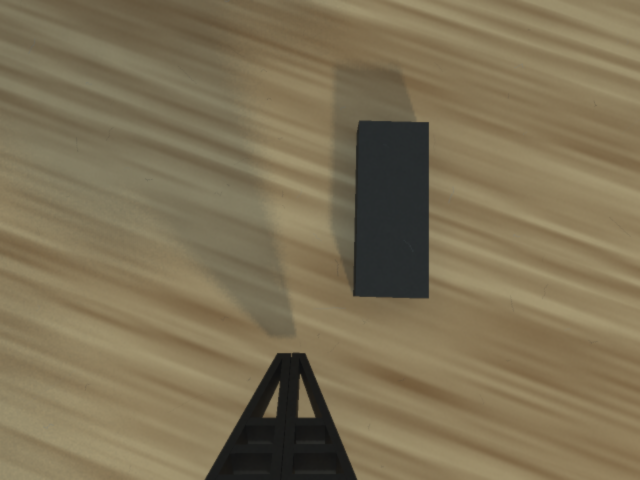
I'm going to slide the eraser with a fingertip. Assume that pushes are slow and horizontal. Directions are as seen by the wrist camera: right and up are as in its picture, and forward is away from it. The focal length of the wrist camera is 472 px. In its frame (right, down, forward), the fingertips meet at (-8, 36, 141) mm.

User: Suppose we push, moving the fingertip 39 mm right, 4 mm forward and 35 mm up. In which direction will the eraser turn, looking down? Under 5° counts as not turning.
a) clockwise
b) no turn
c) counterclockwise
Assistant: c

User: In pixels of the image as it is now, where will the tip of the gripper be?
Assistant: (419, 244)

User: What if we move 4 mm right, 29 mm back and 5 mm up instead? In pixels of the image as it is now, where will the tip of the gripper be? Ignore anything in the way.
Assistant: (302, 368)
